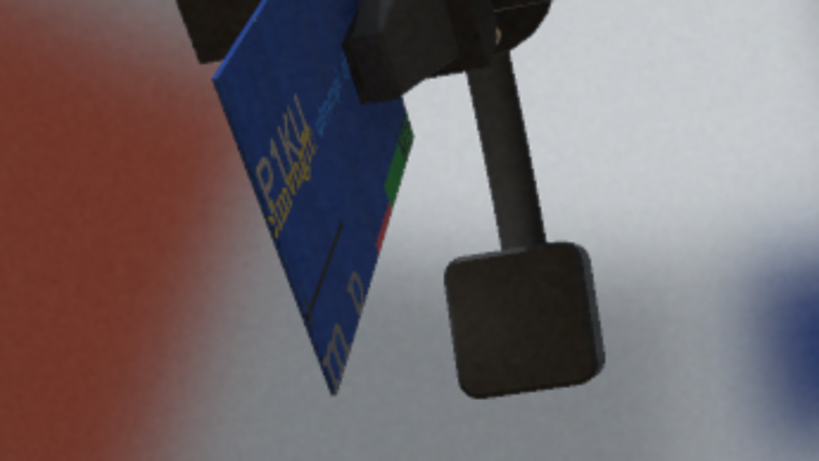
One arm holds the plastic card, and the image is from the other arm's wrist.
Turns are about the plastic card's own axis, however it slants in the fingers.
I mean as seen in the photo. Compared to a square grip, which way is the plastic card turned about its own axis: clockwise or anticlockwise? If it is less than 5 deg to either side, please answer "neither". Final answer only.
neither

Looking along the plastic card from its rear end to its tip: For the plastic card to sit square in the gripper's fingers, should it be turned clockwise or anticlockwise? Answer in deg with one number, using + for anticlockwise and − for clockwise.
0.0
